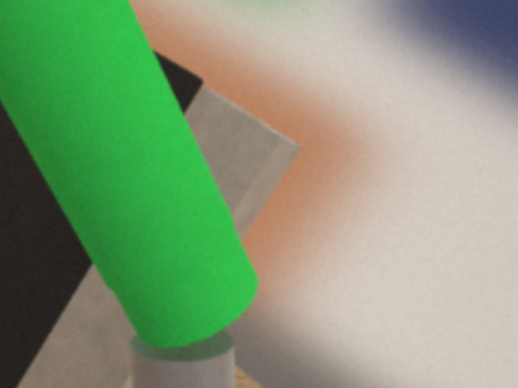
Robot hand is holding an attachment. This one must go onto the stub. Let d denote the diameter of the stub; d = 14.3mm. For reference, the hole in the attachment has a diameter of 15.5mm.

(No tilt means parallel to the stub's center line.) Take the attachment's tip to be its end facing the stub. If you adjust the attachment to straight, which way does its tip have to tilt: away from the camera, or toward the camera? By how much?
Toward the camera, 13.5 degrees
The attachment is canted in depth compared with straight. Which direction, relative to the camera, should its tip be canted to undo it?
Toward the camera
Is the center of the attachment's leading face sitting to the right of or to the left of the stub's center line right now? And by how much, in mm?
2.1 mm right
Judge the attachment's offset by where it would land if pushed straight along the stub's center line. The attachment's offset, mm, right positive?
2.1 mm
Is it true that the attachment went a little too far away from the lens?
Yes
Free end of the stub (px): [182, 341]
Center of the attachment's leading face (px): [197, 304]
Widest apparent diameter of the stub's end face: 103 px
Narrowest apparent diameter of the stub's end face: 38 px
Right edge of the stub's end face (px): [234, 341]
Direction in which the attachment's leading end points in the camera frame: [0.43, 0.80, 0.41]
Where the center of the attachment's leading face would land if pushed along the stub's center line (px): [197, 337]
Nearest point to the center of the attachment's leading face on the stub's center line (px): [181, 308]
